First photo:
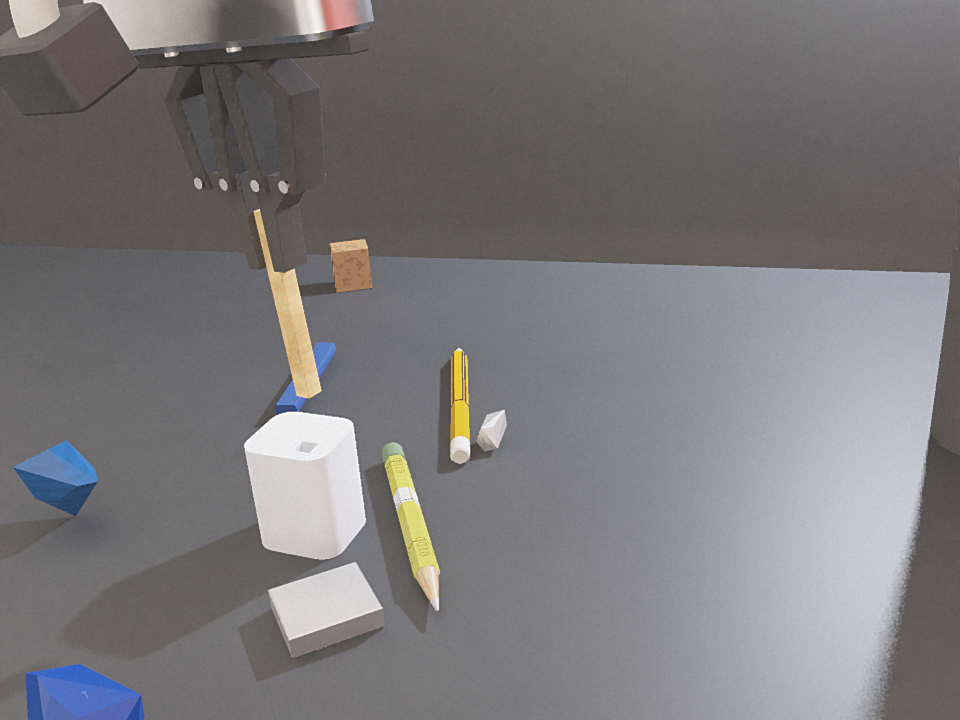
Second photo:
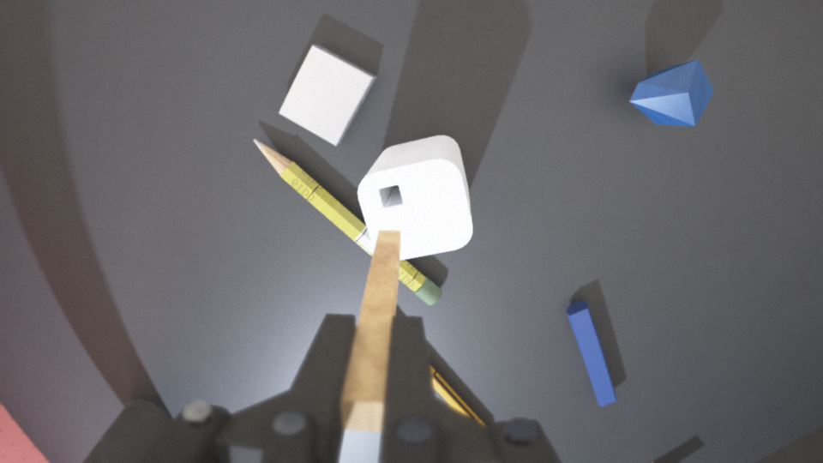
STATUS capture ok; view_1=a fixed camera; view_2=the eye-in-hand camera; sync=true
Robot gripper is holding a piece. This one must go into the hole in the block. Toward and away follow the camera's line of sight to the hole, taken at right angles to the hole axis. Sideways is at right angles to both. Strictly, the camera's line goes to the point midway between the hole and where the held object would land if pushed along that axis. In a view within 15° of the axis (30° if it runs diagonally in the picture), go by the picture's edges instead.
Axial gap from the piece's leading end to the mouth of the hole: 20.9 mm
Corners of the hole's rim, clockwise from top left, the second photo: (378, 189), (398, 184), (403, 204), (383, 208)
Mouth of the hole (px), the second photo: (390, 196)
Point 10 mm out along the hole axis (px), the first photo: (302, 425)
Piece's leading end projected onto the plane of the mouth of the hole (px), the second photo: (397, 218)
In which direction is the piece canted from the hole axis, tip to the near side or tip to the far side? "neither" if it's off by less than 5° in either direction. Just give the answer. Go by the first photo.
neither
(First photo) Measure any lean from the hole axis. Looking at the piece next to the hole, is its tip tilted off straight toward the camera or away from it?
Its tip is tilted off toward the camera.
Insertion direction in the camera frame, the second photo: [0.10, -0.37, 0.92]
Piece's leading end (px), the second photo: (389, 240)
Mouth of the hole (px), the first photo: (305, 446)
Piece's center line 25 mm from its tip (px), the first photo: (296, 338)
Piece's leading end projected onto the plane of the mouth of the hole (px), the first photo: (315, 436)
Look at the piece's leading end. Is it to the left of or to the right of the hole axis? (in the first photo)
Right
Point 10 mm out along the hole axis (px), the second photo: (387, 205)
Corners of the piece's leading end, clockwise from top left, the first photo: (296, 395), (309, 387), (321, 390), (309, 398)
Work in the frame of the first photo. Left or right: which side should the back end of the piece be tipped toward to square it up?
Right
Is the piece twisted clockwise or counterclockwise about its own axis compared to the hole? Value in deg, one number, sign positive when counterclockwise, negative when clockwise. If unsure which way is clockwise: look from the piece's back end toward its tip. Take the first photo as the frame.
-15
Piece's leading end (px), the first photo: (309, 393)
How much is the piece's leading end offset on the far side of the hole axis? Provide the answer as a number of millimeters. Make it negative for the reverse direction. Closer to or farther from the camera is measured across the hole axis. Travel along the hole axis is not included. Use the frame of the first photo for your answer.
7.4
